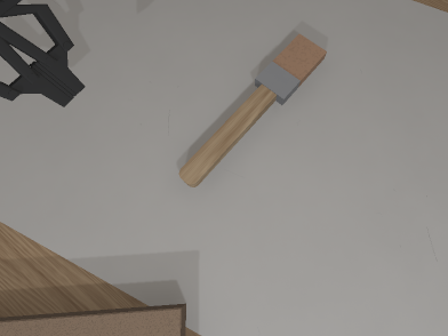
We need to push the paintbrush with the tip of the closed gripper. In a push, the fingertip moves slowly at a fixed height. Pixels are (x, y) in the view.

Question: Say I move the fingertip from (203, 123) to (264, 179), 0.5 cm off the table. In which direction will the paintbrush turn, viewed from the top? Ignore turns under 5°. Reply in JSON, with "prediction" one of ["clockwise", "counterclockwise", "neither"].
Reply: {"prediction": "counterclockwise"}
